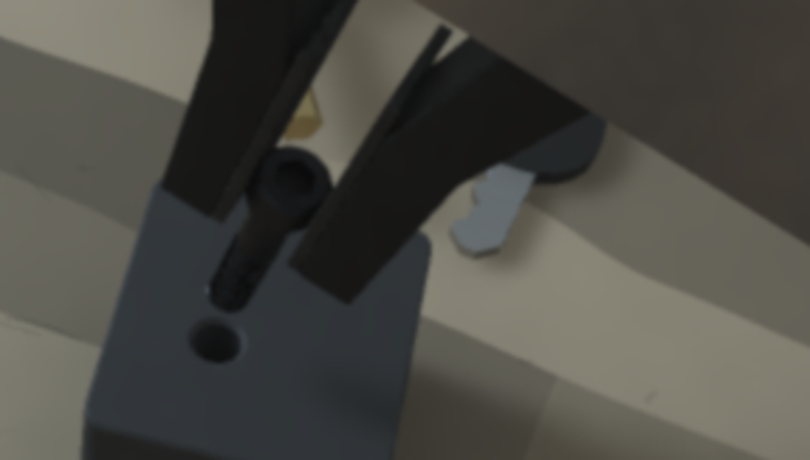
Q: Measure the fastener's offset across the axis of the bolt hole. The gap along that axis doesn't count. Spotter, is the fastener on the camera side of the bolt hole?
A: No

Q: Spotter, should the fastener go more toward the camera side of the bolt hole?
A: Yes

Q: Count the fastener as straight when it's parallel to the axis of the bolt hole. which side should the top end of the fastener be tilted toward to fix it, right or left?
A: left

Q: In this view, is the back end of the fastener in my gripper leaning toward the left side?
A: No

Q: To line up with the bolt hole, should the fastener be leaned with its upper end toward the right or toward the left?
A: Its upper end should be leaned toward the left.

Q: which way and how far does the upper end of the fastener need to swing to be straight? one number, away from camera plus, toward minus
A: +11°
